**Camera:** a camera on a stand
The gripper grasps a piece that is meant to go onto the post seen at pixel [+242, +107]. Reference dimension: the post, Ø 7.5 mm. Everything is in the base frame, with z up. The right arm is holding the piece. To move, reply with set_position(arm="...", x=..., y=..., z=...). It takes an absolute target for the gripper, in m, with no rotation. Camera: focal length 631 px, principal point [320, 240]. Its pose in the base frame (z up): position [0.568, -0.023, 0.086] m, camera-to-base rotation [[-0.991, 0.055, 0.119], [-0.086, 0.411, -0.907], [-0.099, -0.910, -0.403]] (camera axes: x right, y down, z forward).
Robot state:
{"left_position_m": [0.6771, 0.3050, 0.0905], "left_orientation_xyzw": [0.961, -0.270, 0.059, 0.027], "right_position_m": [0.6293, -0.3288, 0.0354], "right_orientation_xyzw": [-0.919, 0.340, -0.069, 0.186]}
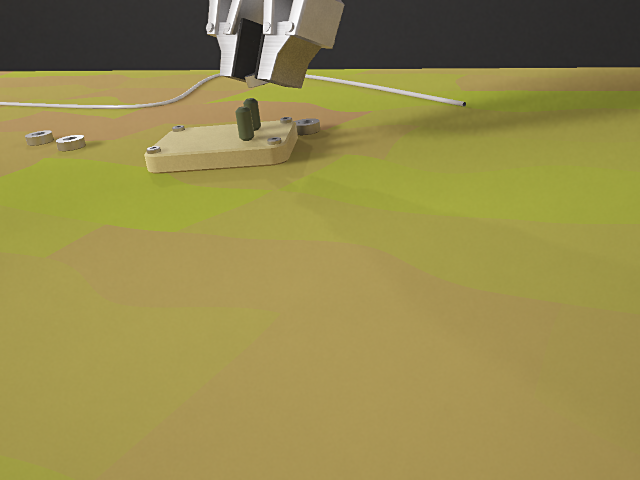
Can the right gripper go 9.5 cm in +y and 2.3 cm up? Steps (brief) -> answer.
Now at [0.6293, -0.3288, 0.0354]
Move by [0.0000, 0.0950, 0.0230]
x: 0.6293 + 0.0000 = 0.6293
y: -0.3288 + 0.0950 = -0.2338
z: 0.0354 + 0.0230 = 0.0584
Answer: set_position(arm="right", x=0.6293, y=-0.2338, z=0.0584)
